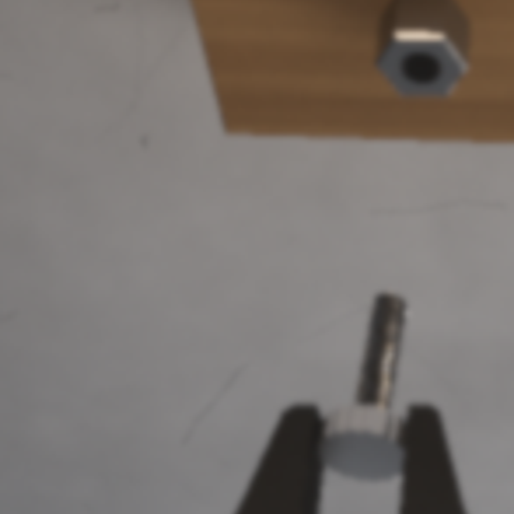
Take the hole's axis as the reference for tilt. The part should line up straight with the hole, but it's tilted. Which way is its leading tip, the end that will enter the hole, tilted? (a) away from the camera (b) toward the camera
a
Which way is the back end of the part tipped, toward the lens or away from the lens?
Toward the lens
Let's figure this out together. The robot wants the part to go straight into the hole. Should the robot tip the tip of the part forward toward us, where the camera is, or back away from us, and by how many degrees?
Forward toward us, 4 degrees.
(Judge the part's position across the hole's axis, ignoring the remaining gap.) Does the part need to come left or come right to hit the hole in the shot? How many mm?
Right, 1.2 mm
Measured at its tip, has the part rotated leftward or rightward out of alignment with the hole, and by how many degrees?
Rightward, 4°
